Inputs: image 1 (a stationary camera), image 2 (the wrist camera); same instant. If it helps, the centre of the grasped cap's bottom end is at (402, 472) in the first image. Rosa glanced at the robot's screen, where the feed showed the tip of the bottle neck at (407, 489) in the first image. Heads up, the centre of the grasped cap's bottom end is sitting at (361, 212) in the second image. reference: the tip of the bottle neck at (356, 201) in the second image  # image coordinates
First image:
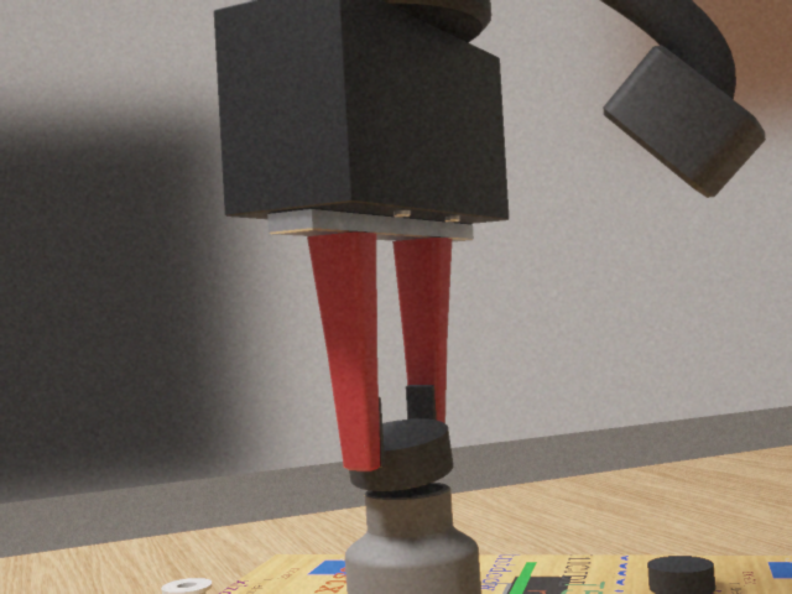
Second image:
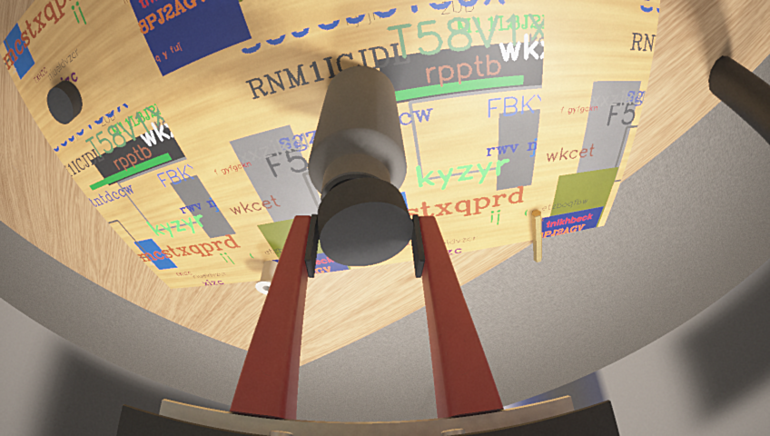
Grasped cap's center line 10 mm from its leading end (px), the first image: (397, 442)
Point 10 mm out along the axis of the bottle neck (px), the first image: (405, 457)
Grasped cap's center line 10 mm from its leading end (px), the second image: (366, 232)
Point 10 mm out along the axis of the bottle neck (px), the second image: (355, 220)
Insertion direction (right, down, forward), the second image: [-0.04, -0.71, 0.70]
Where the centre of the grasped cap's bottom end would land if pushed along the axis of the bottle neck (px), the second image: (361, 202)
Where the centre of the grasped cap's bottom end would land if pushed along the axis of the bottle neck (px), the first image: (403, 490)

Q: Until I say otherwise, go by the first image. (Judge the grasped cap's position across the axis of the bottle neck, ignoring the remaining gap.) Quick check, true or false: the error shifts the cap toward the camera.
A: True

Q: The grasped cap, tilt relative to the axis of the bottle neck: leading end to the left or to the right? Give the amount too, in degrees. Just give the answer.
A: 4.6° right
